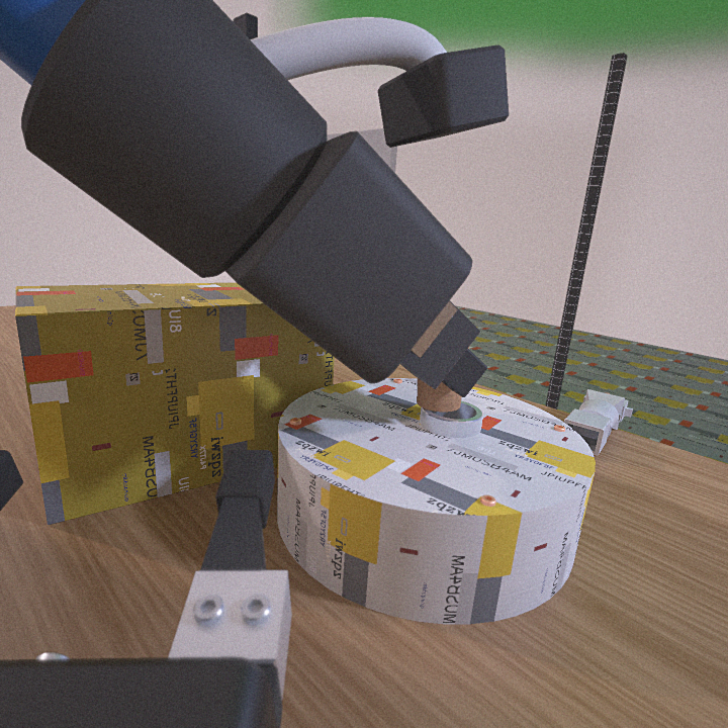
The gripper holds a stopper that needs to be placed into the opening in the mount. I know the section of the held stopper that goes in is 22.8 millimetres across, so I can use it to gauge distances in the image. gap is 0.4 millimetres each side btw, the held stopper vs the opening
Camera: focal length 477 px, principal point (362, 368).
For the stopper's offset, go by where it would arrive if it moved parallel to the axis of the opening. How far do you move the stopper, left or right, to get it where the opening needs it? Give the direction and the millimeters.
6.8 mm right

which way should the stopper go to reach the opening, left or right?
right

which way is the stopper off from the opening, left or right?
left

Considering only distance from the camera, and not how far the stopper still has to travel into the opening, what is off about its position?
It is too far from the camera
